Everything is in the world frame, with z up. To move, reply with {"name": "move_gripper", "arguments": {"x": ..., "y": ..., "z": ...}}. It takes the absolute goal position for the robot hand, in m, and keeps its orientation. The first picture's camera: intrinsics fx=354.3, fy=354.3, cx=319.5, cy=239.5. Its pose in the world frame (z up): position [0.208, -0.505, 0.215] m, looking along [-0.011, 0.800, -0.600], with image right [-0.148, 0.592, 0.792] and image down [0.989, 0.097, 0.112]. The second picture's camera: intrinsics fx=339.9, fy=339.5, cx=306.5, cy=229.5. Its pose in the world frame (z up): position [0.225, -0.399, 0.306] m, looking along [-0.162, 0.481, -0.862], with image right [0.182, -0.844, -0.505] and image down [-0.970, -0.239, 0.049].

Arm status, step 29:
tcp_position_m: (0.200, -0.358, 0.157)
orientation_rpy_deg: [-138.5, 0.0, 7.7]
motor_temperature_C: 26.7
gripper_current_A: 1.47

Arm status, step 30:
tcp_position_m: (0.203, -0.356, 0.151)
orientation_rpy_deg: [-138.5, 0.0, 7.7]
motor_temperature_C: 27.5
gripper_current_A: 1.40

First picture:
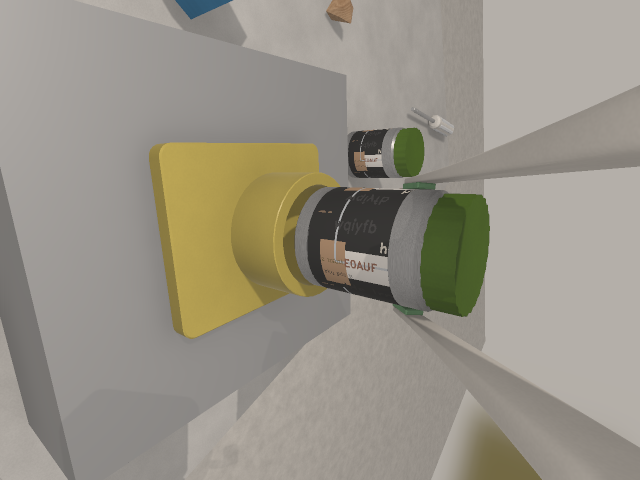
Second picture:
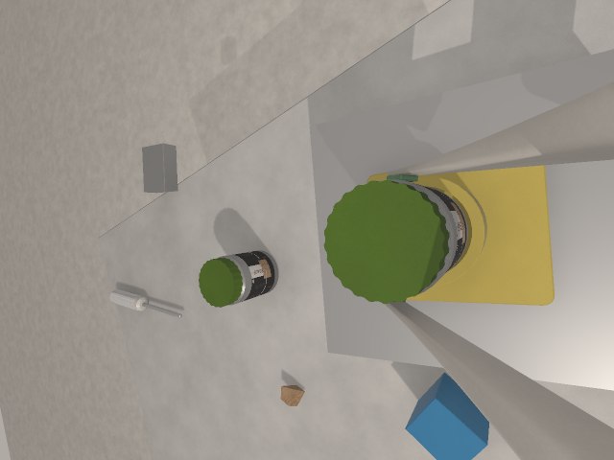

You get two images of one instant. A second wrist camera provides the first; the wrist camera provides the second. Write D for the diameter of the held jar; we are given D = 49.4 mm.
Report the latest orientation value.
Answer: [-138.5, 0.0, 7.7]
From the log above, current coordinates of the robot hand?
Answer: (0.203, -0.356, 0.151)
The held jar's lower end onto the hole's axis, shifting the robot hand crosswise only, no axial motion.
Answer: {"name": "move_gripper", "arguments": {"x": 0.203, "y": -0.356, "z": 0.151}}
